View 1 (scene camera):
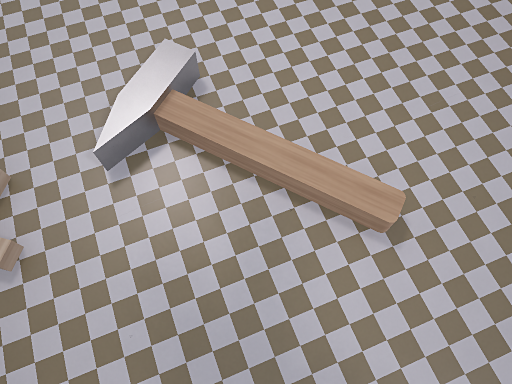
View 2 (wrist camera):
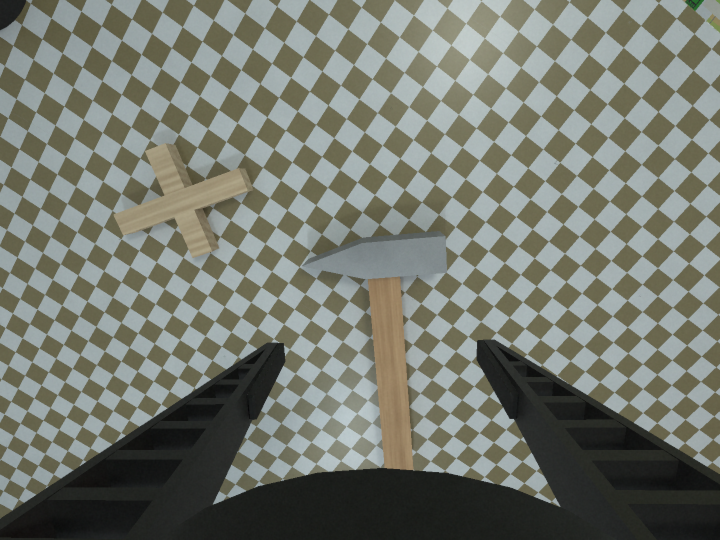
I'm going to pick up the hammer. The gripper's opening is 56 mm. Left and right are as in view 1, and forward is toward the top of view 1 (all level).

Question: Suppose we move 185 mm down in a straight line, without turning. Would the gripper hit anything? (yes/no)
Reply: yes
